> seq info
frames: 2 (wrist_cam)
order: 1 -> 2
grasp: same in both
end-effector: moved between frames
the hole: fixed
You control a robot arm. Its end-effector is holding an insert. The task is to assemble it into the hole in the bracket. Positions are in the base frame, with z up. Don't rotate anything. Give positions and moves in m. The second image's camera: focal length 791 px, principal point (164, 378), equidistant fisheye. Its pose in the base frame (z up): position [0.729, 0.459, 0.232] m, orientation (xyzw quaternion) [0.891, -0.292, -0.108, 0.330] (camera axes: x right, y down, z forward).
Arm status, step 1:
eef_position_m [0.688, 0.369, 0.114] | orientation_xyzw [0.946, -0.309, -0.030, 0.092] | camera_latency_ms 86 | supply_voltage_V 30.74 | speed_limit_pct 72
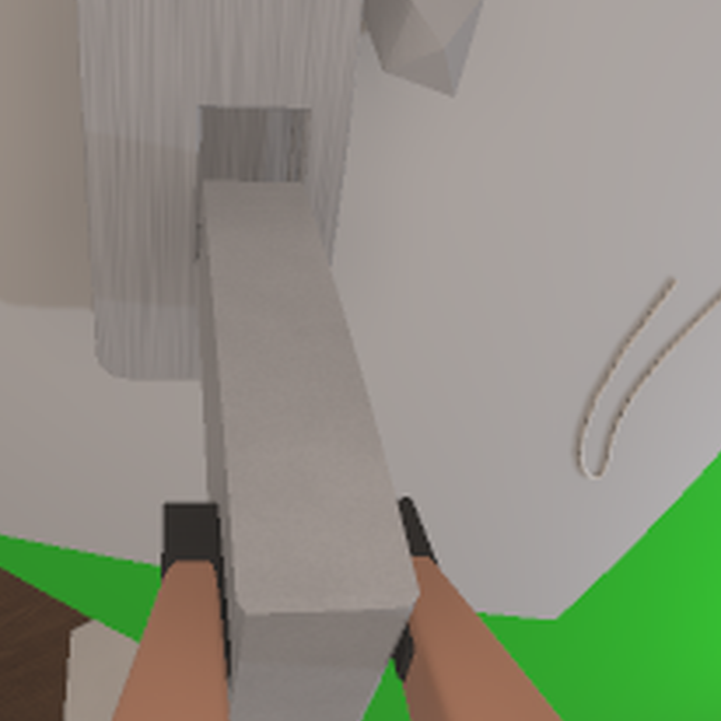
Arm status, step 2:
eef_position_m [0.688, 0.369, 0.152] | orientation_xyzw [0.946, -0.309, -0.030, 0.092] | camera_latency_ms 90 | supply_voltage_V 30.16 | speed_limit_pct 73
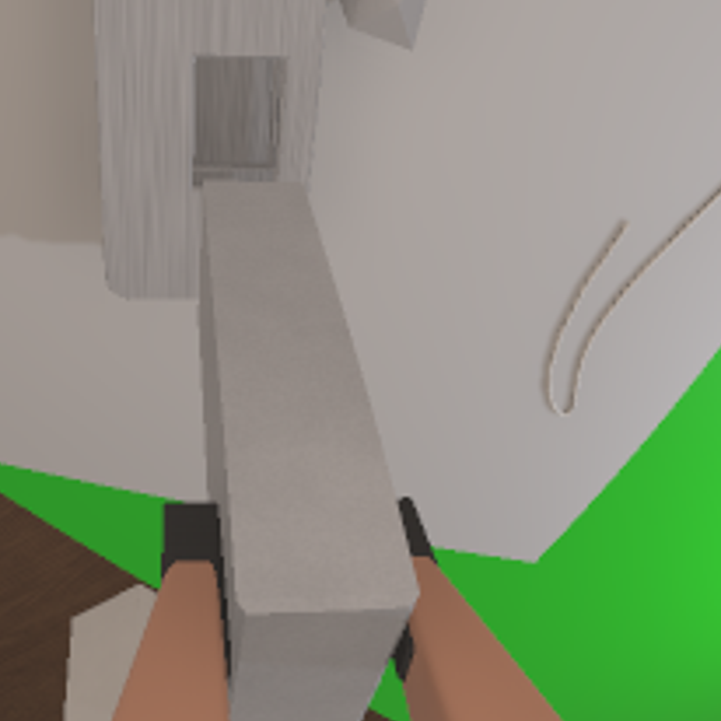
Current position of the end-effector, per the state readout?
[0.688, 0.369, 0.152]
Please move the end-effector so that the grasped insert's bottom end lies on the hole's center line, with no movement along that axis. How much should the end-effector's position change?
[0.009, 0.012, 0.000]
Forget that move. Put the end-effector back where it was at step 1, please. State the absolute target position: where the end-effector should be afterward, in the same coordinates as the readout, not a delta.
[0.688, 0.369, 0.114]
